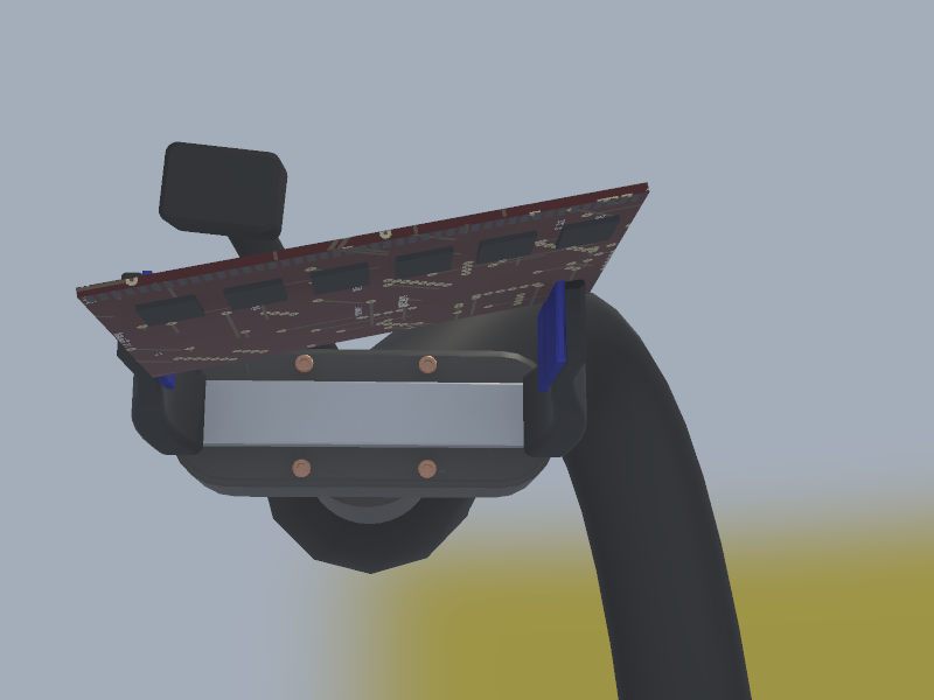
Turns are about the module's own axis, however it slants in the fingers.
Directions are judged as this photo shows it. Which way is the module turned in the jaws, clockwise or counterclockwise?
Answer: Counterclockwise
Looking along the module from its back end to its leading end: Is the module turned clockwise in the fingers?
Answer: Yes
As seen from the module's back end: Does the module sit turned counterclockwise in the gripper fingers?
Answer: No
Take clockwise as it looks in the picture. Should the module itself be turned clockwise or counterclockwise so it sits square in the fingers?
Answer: Clockwise
